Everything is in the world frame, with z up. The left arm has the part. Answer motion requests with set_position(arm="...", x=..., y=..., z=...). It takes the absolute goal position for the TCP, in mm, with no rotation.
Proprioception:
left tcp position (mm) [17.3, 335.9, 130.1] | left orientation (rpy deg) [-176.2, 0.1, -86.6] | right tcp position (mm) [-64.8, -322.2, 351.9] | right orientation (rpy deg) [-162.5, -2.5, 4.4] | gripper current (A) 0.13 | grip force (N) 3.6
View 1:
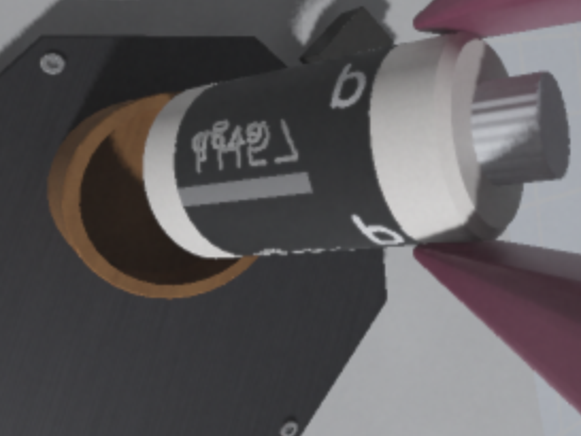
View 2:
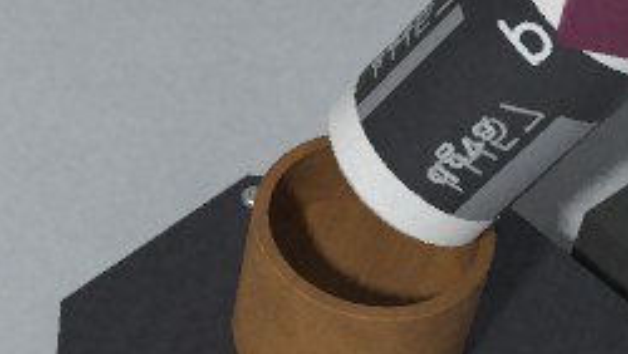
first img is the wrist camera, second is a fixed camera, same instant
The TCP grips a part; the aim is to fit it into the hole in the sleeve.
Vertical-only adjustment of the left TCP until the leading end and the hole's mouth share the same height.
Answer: set_position(arm="left", x=17.3, y=335.9, z=120.3)
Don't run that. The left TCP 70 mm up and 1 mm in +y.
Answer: set_position(arm="left", x=17.3, y=336.9, z=200.1)
